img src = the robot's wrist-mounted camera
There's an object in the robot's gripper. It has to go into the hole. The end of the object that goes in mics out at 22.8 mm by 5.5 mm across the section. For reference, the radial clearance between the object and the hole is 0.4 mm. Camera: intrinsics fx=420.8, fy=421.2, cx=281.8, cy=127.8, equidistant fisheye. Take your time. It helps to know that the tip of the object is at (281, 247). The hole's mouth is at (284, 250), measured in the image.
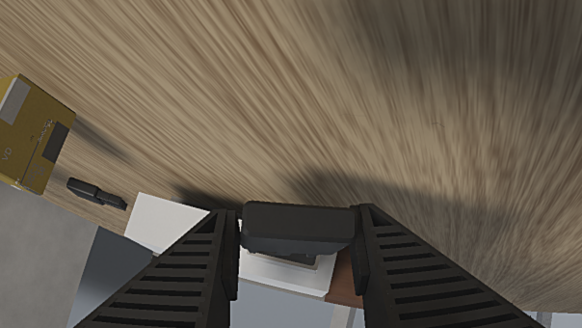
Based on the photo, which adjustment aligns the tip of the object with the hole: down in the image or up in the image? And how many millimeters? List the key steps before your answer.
Tip at (281, 247), hole at (284, 250)
Gap along the axis ≈ 19.4 mm
Pushed straight in, it lands at (283, 255)
Its miss has a component of 5.0 px down in the image
Scale that way ≈ 2.71 px/mm
Offset = 5.0 / 2.71 = 1.8 mm
Final answer: 1.8 mm up
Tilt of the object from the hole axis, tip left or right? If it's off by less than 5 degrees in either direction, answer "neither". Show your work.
Tip at (281, 247)
30 mm back along its center line: (295, 229)
If it were straight, that would be at (277, 227)
The difference has a component of 17.4 px right
At about 4.04 px/mm, that's 17.4 / 4.04 = 4.3 mm
Its rear end leans asin(4.3 / 30) = 8° that way, so its tip points left
Final answer: left
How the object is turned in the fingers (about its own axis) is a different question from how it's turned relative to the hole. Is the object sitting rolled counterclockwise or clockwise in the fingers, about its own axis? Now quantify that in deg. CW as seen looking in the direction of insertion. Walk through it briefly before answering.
Across its tip, its midline runs from (249, 244) to (313, 249)
Square in the fingers, that would run from (249, 247) to (313, 246)
So it's rolled about 5° clockwise
Final answer: 5 degrees clockwise
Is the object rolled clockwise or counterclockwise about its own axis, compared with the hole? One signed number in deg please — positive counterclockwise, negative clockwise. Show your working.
Across its tip, its midline runs from (249, 244) to (313, 249)
Matched to the hole, that would run from (250, 238) to (313, 255)
So it's rolled about 11° counterclockwise
Final answer: 11
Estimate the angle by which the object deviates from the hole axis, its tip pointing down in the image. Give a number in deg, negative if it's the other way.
-1
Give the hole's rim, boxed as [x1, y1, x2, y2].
[250, 235, 318, 266]
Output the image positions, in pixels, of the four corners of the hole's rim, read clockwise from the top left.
(255, 235), (318, 249), (314, 266), (250, 251)
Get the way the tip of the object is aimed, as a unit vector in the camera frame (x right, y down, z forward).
[-0.11, 0.41, 0.90]
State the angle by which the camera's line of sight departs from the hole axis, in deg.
9
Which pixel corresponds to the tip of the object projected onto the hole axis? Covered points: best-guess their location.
(282, 241)
